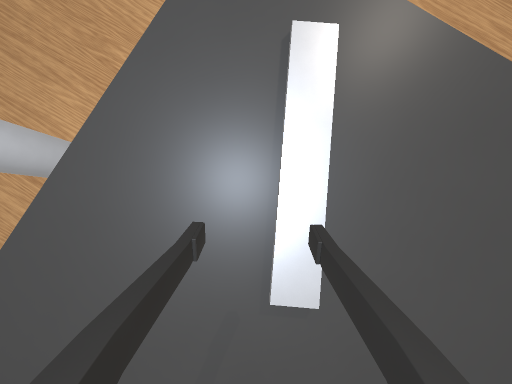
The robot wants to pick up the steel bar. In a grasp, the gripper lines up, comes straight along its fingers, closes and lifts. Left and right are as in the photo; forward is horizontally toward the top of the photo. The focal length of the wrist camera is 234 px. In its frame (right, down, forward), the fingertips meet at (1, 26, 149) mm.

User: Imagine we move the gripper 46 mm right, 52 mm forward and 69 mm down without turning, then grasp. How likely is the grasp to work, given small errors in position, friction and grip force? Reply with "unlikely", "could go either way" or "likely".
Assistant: could go either way

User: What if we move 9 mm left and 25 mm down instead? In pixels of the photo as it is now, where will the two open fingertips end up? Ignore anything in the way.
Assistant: (200, 227) and (289, 229)

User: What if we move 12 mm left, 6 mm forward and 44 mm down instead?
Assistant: (203, 218) and (282, 219)

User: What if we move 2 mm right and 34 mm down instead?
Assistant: (217, 226) and (301, 228)

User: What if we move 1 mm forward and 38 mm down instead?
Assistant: (215, 224) and (298, 226)

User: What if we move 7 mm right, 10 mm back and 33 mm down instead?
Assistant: (223, 239) and (308, 241)

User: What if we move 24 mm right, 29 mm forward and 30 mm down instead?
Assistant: (244, 189) and (330, 190)

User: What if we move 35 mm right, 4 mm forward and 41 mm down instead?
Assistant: (259, 220) and (341, 222)
